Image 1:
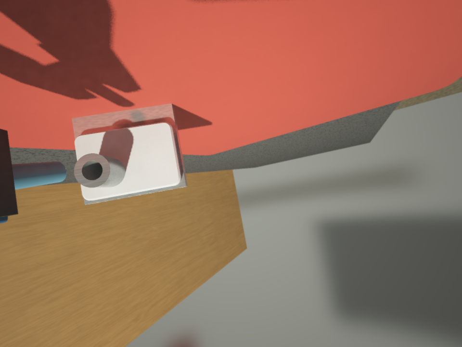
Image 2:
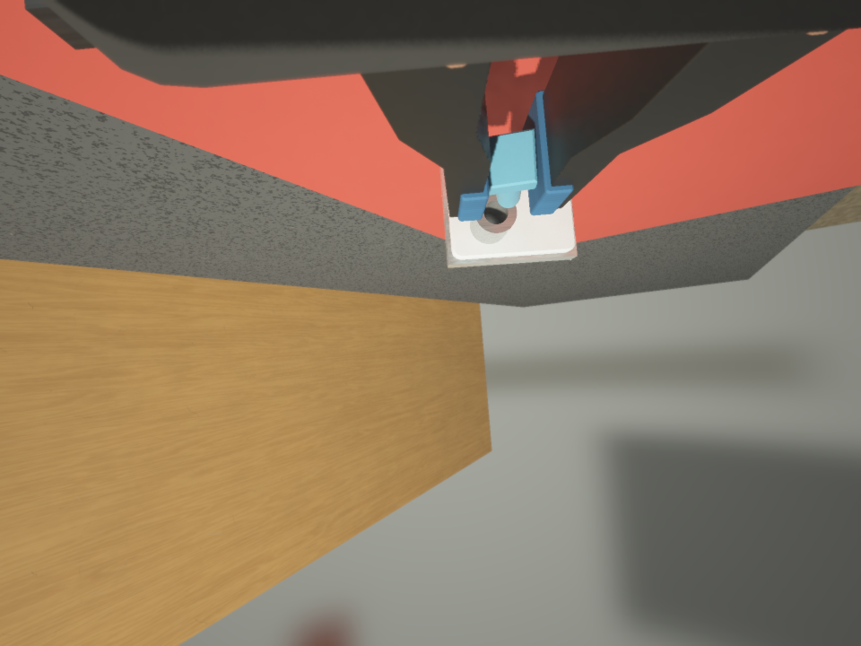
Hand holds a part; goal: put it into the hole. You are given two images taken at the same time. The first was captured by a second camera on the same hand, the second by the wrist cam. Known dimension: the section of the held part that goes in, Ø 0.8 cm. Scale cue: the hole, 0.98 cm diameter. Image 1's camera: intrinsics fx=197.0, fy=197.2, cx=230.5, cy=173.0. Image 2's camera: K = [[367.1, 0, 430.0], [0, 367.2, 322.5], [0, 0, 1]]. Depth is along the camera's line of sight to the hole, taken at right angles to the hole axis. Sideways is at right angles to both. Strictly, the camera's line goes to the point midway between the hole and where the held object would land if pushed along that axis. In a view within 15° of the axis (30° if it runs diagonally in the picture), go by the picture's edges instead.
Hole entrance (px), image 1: [92, 170]
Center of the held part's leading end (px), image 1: [59, 171]
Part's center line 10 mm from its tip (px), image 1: [30, 174]
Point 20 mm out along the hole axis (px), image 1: [59, 166]
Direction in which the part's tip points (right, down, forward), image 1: [0.14, -0.13, 0.98]
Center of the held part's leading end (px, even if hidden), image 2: [508, 196]
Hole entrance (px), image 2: [496, 212]
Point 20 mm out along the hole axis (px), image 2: [507, 191]
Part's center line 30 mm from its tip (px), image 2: [509, 170]
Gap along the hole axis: 20.5 mm
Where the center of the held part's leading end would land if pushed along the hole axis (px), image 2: [496, 217]
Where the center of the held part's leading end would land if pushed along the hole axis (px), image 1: [92, 174]
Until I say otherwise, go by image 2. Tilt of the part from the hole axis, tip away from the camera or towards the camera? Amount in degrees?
Away, 15°
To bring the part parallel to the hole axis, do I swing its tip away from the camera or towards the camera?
Towards
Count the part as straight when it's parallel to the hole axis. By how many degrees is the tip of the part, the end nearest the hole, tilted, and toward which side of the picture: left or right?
7° to the right
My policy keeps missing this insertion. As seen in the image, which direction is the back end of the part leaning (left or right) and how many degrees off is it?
Left, 7 degrees
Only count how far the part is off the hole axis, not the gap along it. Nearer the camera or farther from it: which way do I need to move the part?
Farther from it.
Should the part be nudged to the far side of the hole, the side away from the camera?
Yes
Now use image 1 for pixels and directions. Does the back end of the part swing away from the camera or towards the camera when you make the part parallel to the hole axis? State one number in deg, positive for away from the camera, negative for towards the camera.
-11
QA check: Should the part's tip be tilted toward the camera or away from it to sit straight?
The tip should be tilted 11° away from the camera.
